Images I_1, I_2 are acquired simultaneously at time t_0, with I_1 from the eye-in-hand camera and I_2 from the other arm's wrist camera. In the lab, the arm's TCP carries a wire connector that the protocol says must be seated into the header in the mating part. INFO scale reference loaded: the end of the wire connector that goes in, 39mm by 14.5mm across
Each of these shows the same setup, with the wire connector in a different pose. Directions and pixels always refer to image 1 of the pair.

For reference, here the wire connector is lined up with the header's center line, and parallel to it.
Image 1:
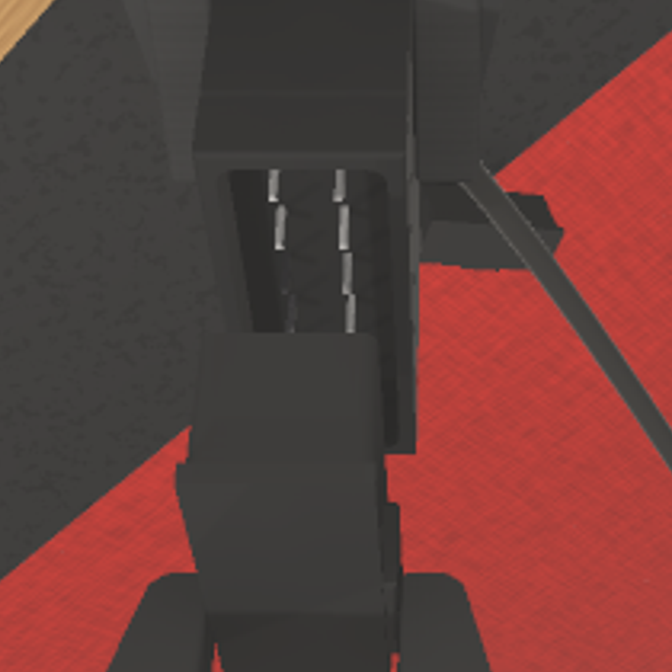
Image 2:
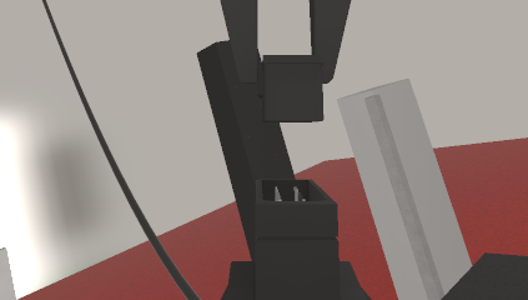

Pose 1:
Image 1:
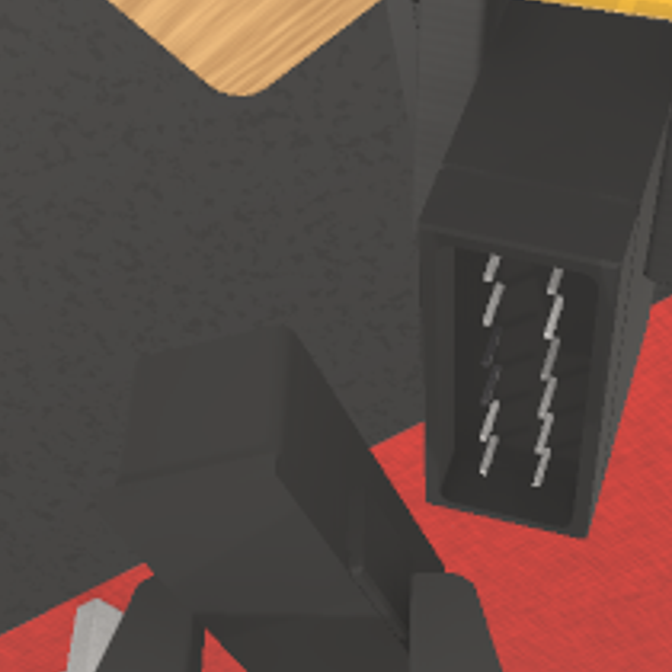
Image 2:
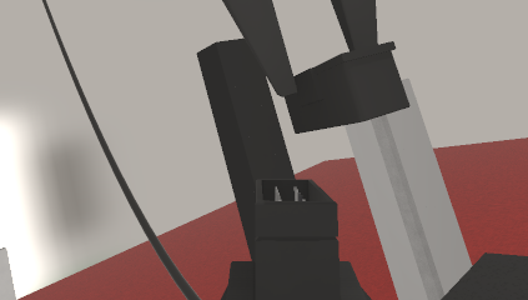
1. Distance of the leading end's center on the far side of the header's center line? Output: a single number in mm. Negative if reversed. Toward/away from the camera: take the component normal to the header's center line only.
-2.2

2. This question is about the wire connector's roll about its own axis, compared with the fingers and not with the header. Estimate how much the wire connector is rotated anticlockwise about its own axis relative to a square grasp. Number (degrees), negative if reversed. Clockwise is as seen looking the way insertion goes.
19

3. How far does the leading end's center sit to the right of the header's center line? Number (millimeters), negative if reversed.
-16.0
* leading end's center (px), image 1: [303, 473]
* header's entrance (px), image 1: [510, 401]
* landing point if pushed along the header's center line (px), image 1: [363, 329]
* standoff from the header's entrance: 18.0 mm

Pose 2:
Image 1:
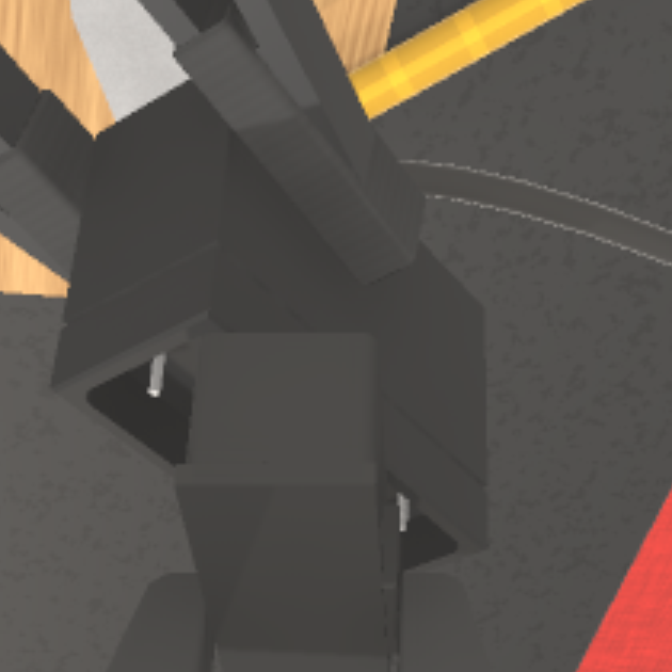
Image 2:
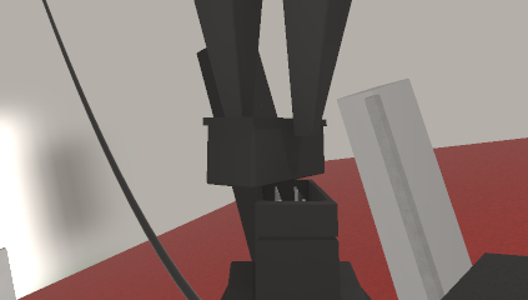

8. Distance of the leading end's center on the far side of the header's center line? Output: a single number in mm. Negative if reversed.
-5.3

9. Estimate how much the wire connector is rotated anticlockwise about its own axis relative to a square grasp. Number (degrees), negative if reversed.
0

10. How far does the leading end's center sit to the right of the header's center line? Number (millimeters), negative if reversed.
2.0
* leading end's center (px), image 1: [307, 473]
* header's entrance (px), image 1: [285, 477]
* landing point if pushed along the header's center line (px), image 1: [308, 445]
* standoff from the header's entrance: 3.1 mm

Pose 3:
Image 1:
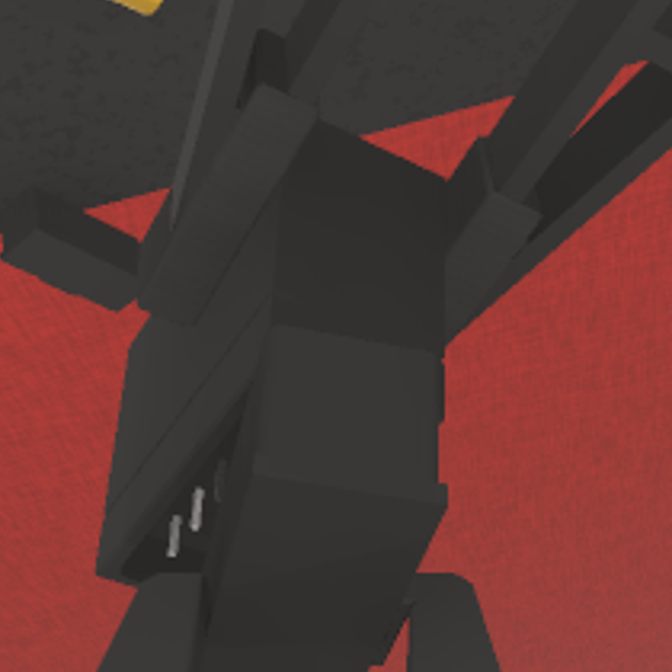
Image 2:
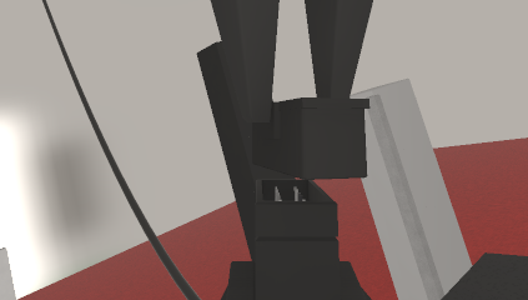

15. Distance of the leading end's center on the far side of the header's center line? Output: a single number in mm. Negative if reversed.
-15.3

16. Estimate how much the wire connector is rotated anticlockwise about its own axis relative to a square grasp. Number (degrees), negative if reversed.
-16

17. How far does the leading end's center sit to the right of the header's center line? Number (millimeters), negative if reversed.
4.9
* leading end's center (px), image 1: [310, 473]
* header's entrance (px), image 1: [256, 506]
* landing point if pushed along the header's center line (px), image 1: [313, 416]
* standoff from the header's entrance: 6.6 mm
